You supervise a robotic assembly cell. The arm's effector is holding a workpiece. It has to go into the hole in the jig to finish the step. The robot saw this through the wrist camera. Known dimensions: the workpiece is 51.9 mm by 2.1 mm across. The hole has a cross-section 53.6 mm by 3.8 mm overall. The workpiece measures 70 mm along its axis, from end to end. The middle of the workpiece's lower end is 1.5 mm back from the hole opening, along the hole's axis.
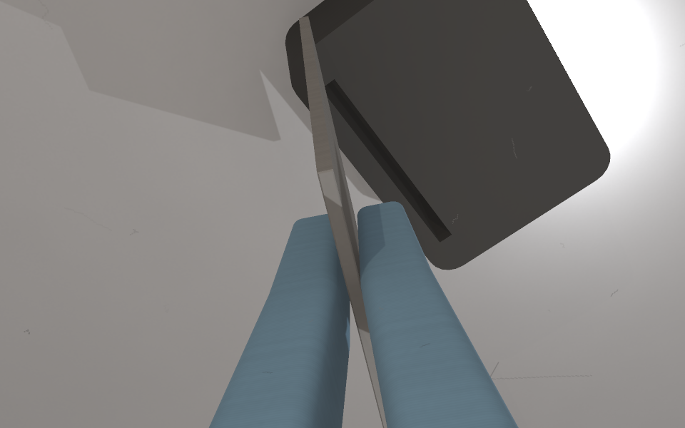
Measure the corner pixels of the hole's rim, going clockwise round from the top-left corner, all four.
(321, 88), (334, 79), (451, 234), (439, 242)
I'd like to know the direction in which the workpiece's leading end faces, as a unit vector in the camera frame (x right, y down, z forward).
[-0.09, -0.53, 0.84]
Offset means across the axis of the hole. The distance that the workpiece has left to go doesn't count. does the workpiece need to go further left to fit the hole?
no
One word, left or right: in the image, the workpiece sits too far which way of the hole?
left
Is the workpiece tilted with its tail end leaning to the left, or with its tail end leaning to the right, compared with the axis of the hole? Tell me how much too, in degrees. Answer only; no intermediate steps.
2° left
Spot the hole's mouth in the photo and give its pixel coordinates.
(391, 166)
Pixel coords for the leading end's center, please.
(329, 124)
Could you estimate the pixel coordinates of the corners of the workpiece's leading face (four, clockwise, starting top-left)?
(298, 18), (308, 16), (354, 213), (346, 215)
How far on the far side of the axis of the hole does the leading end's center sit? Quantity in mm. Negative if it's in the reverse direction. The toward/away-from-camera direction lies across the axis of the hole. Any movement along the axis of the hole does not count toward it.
-16.7
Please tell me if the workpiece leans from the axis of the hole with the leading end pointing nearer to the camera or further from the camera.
nearer
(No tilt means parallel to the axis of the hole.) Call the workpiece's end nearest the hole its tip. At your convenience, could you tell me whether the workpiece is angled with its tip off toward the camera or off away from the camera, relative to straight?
Toward
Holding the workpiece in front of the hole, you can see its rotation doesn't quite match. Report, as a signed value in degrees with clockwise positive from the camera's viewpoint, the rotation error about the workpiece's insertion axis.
+24 degrees
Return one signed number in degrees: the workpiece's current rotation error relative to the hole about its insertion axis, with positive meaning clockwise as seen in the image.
24
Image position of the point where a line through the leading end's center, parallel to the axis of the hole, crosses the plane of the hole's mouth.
(328, 122)
